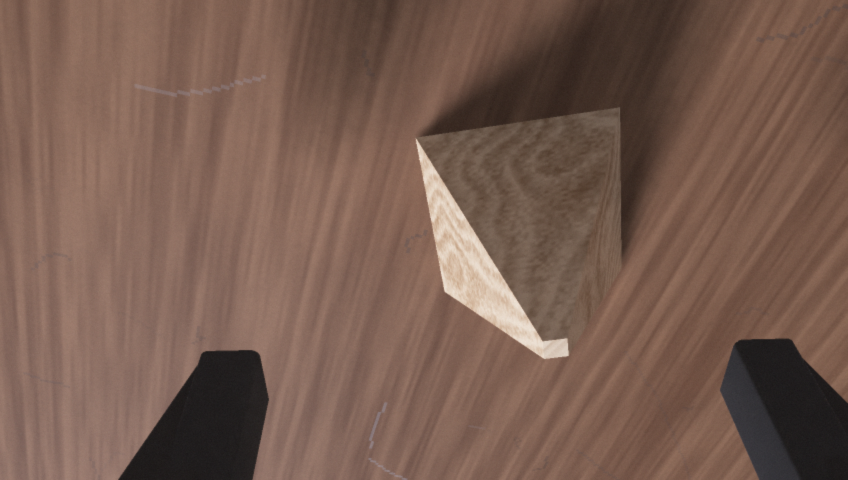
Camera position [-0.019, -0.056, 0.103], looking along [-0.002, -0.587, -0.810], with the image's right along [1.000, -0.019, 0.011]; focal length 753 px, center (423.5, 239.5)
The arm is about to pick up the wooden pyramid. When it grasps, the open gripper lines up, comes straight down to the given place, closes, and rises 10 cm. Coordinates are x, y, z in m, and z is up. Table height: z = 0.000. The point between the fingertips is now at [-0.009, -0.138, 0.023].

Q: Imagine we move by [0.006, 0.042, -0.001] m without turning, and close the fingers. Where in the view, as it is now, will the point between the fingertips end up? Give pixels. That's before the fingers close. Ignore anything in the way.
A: [555, 114]

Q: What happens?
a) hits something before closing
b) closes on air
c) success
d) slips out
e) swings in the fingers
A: b
